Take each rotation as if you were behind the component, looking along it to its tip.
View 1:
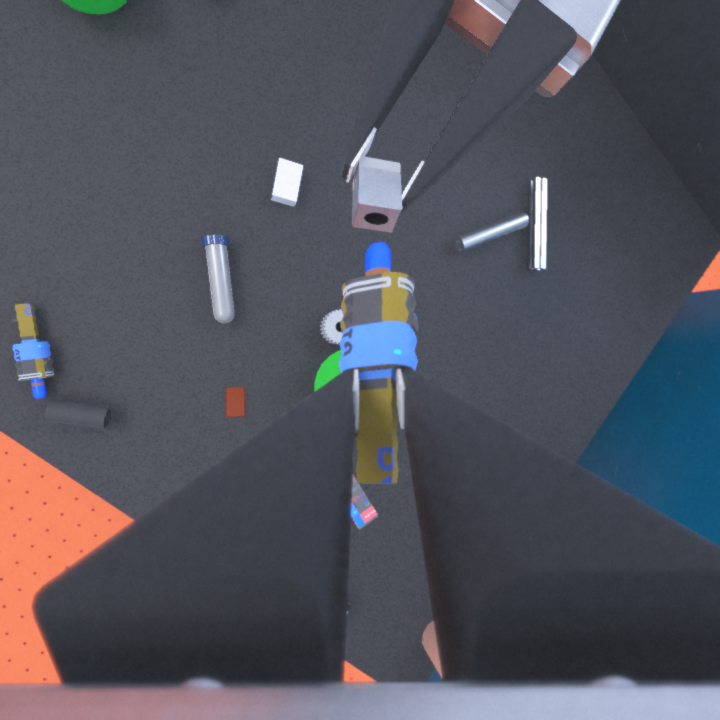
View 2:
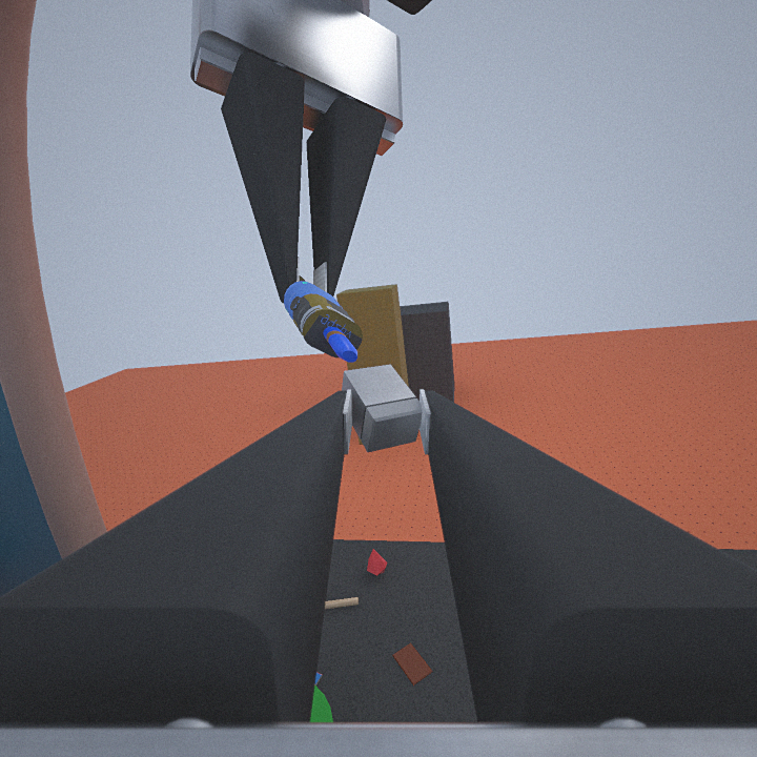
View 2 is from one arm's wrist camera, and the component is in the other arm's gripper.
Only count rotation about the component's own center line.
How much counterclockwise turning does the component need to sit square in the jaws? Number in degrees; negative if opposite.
-20
